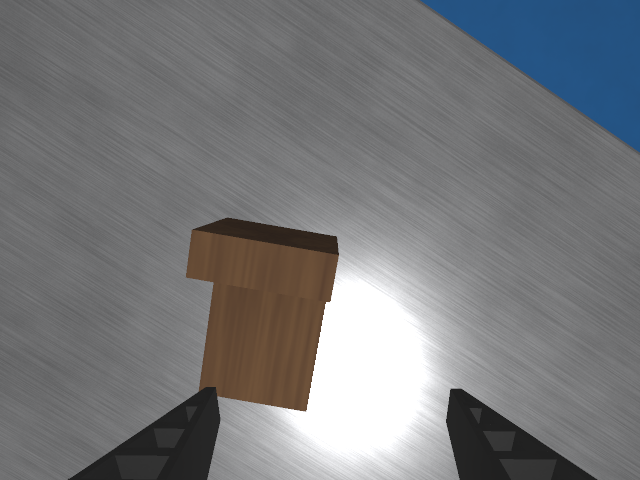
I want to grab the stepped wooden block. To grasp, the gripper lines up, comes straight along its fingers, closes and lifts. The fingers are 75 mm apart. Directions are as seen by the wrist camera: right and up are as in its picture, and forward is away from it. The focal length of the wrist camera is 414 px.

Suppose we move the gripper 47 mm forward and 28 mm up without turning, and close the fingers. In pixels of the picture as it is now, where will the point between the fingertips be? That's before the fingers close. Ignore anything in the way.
(329, 299)

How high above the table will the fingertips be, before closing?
37 mm

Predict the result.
A finger catches its edge, and pushes it aside.

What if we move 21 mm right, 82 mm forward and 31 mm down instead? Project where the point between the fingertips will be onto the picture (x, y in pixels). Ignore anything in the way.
(367, 401)

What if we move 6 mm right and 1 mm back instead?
(350, 406)
